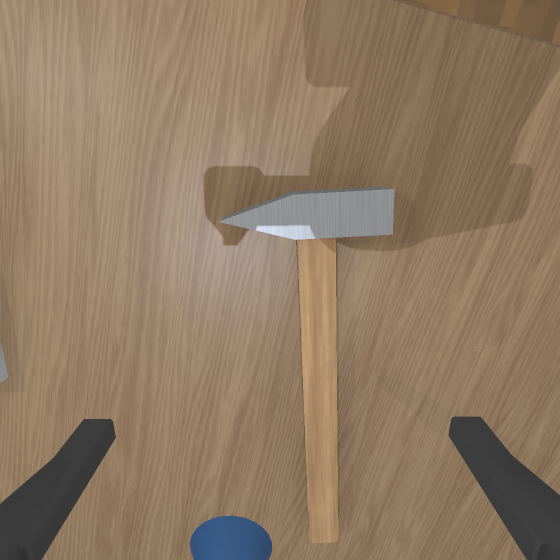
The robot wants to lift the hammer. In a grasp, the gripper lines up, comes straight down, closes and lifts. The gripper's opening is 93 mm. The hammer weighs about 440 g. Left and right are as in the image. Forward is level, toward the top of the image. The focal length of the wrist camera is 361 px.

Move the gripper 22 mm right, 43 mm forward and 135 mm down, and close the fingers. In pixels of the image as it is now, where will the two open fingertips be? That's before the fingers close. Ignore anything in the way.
[240, 214] and [395, 213]

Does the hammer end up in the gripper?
No.
